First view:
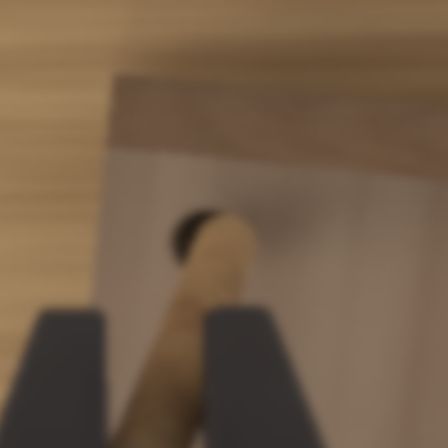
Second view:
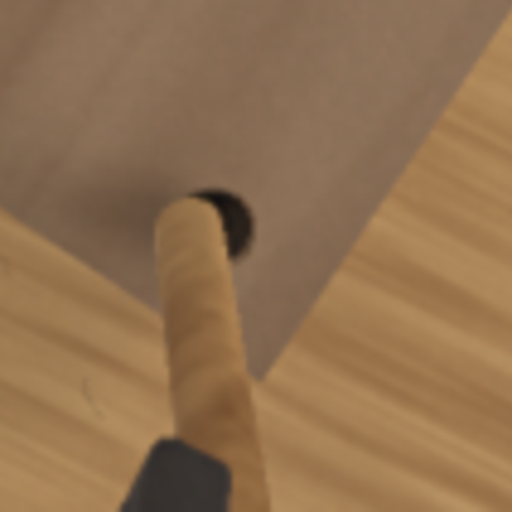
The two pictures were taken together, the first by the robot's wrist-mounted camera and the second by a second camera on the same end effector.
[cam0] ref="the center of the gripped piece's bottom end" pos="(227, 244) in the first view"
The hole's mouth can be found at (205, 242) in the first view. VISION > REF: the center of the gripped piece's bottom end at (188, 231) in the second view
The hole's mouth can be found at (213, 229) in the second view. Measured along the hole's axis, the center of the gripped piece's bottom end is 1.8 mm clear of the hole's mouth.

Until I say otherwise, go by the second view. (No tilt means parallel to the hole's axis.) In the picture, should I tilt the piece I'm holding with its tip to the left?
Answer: No

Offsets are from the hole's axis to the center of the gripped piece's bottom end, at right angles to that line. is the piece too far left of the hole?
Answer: yes

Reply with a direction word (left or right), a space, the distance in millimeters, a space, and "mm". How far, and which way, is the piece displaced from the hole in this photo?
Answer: left 2.2 mm

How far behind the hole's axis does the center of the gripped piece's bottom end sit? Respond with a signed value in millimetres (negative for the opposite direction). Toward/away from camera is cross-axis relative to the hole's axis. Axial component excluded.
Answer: -0.4

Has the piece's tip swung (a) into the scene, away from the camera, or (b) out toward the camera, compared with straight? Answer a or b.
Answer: b

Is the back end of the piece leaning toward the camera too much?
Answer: No
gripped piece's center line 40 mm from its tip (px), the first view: (171, 395)
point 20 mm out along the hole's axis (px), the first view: (212, 308)
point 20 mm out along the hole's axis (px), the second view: (199, 349)
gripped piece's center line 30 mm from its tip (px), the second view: (219, 452)
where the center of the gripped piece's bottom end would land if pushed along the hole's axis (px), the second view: (189, 222)
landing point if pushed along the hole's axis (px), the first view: (226, 238)

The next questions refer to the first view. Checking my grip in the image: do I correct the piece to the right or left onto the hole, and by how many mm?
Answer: Left, 2.2 mm

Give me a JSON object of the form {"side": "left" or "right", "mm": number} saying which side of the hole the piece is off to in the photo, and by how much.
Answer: {"side": "right", "mm": 2.2}
